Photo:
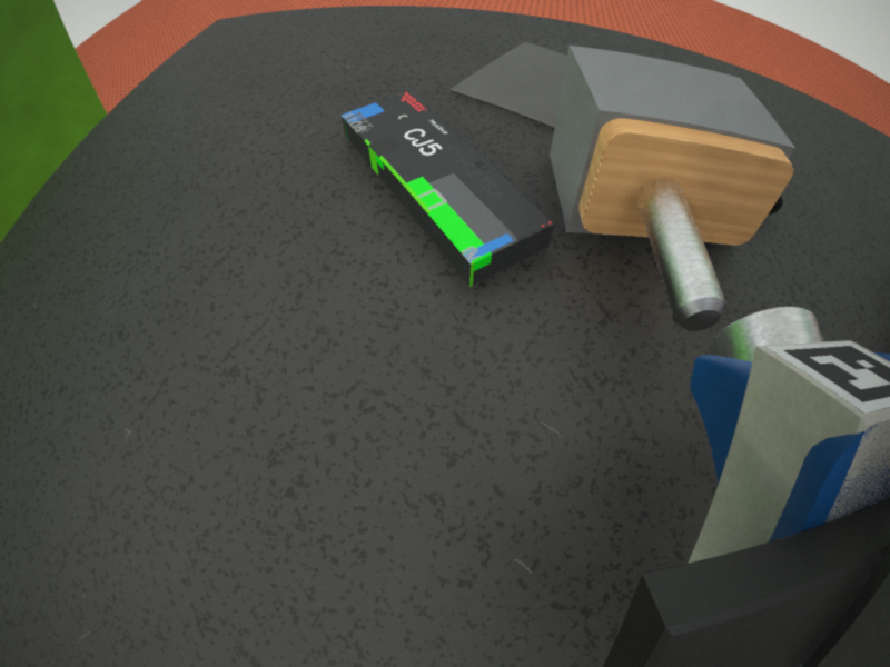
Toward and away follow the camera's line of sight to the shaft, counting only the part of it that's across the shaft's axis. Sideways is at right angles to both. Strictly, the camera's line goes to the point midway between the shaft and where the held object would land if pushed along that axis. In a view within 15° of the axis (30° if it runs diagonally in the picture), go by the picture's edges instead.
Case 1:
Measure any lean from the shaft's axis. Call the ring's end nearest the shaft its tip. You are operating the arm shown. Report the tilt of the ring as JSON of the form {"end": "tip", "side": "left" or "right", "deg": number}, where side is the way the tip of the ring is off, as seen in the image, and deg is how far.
{"end": "tip", "side": "right", "deg": 2}

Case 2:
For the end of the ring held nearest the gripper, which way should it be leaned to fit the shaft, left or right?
right

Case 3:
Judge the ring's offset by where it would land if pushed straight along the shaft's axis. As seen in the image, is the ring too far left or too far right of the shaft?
Too far right

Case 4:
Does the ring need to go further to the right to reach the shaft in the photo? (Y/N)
N

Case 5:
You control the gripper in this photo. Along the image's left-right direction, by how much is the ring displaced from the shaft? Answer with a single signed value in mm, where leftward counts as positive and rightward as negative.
-12.3 mm
